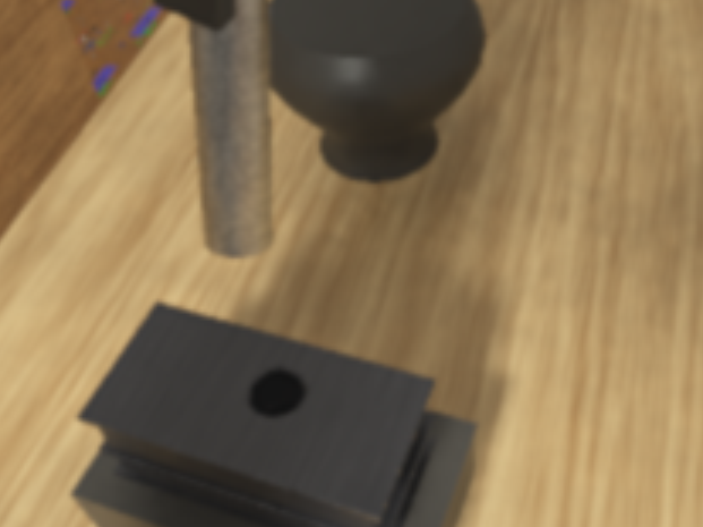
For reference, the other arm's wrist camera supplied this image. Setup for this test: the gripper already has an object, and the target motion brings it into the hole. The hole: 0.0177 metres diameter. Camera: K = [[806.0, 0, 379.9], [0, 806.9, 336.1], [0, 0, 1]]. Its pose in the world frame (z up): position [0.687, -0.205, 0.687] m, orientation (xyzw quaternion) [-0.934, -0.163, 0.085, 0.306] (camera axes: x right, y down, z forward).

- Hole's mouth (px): (276, 390)
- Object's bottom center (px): (238, 241)
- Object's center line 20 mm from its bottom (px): (234, 158)
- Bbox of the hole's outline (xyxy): [248, 367, 304, 414]
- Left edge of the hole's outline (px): (248, 399)
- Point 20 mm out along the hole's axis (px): (265, 354)
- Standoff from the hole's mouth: 79.5 mm
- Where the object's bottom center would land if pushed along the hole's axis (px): (289, 420)
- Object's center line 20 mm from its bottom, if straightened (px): (219, 174)

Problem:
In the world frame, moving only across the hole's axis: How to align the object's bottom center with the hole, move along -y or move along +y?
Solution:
+y

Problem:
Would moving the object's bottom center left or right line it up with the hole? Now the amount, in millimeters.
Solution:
1.5 mm left

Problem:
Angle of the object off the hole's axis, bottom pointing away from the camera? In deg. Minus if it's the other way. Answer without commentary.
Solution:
-15

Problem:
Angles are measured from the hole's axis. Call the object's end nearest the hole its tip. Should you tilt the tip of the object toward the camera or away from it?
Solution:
away

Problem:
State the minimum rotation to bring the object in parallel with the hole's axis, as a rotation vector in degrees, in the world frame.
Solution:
[19, 0, 0]

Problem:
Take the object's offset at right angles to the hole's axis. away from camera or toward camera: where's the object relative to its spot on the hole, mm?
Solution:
toward camera, 12.1 mm

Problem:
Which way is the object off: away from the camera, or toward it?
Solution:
toward

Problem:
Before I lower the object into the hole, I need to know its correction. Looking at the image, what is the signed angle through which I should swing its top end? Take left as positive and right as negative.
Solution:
12°

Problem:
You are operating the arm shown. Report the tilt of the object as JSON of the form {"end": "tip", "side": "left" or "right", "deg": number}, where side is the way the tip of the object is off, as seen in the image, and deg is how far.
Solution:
{"end": "tip", "side": "left", "deg": 12}

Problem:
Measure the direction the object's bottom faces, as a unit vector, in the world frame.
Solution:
[0.00, -0.33, -0.94]
